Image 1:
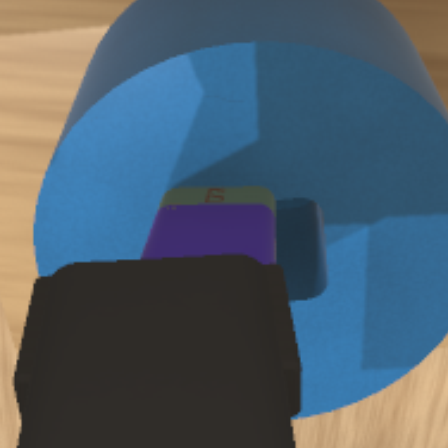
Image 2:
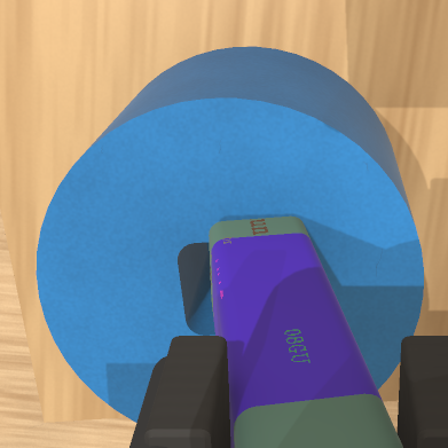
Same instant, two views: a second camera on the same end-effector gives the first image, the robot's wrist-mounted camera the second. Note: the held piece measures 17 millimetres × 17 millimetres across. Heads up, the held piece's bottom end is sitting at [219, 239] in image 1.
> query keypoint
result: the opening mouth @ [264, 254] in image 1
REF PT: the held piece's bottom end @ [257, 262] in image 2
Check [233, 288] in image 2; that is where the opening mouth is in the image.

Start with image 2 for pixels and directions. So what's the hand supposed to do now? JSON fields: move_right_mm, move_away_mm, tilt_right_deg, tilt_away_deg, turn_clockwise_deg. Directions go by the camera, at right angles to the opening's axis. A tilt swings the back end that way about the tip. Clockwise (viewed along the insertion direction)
{"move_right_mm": -3.5, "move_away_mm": 7.6, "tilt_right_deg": -10, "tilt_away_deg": 4, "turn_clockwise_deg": -4}
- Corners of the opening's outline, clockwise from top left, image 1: [195, 208], [321, 195], [329, 297], [211, 308]
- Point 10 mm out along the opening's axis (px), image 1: [266, 291]
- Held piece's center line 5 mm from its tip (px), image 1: [217, 251]
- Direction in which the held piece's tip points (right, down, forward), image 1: [0.11, -0.17, 0.98]
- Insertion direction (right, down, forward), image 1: [0.07, -0.35, 0.93]
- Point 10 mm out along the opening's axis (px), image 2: [226, 316]
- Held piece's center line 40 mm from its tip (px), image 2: [292, 394]
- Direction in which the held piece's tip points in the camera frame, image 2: [-0.18, -0.24, 0.95]
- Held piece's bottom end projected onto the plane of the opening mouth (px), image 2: [258, 254]
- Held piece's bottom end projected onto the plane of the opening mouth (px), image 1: [219, 229]
